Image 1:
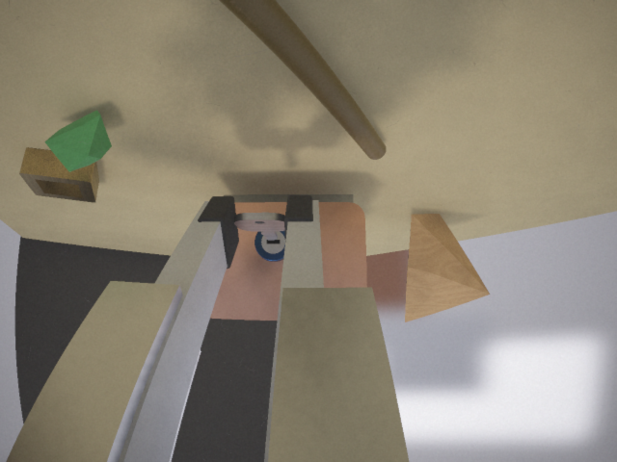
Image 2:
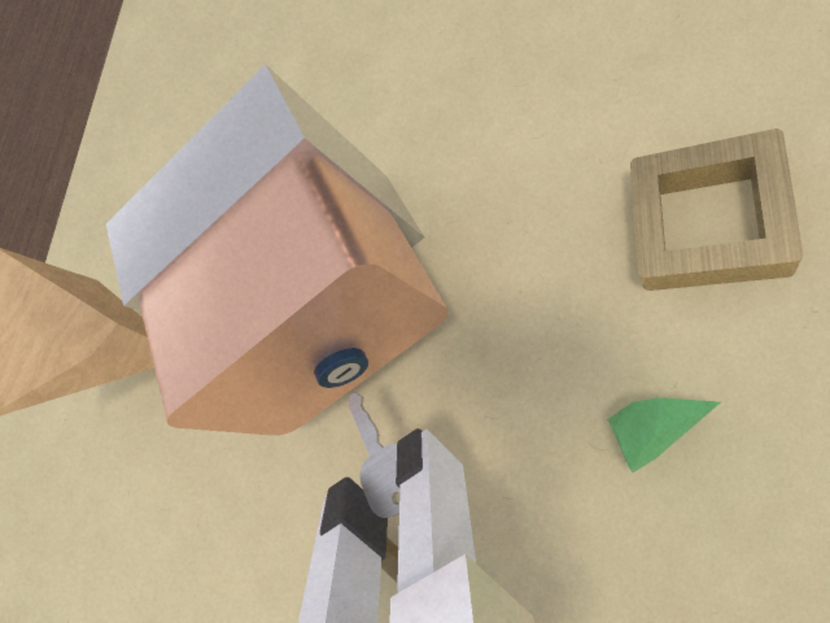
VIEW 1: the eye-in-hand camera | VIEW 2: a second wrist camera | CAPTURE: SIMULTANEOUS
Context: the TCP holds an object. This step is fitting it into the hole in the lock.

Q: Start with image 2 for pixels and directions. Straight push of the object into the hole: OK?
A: Yes. It's lined up and straight, so guide it straight in.
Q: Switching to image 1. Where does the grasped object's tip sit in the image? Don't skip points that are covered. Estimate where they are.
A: [271, 238]
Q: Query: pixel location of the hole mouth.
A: [273, 241]
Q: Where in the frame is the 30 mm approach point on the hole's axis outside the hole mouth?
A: [266, 230]
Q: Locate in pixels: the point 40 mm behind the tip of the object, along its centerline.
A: [259, 218]
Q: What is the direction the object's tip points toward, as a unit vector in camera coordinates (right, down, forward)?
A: [0.00, 0.21, 0.98]
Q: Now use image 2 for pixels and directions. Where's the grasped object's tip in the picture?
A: [353, 394]
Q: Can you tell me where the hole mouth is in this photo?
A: [343, 373]
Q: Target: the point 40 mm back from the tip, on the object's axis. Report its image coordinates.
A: [399, 498]
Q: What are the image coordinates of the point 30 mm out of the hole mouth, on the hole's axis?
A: [375, 445]
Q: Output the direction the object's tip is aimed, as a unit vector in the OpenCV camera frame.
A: [-0.43, -0.77, 0.47]
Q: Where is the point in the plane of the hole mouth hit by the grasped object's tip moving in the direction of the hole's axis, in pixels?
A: [344, 373]
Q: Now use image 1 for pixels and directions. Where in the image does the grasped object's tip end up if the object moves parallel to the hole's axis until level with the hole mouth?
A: [273, 241]
